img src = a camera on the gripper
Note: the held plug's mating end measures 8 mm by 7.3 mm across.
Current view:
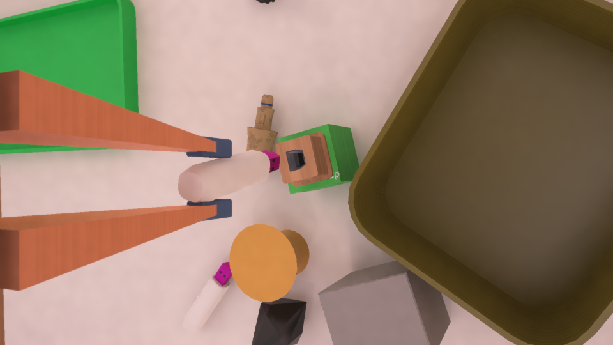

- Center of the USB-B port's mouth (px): x=296, y=159
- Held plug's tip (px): x=272, y=160
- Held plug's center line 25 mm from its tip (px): x=238, y=171
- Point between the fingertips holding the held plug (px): x=224, y=178
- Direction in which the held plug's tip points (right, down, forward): [0.44, -0.18, 0.88]
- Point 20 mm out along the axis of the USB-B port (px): x=275, y=159
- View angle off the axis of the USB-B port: 26.2°
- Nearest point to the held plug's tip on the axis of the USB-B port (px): x=264, y=159
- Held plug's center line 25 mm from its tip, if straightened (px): x=239, y=161
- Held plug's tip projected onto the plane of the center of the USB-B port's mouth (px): x=303, y=160

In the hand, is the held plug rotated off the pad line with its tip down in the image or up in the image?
Up

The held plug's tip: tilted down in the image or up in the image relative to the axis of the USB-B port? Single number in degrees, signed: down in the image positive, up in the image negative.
-8.8

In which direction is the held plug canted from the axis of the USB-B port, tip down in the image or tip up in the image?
Up

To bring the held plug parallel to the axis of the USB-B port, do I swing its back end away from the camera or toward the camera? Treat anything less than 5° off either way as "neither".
neither

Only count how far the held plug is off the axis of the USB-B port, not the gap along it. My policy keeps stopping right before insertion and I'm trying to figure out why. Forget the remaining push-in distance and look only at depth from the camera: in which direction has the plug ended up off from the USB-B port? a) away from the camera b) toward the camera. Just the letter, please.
b

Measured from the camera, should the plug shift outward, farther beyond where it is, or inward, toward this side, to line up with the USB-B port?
Outward

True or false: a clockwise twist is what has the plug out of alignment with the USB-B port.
True

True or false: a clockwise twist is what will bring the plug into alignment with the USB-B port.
False
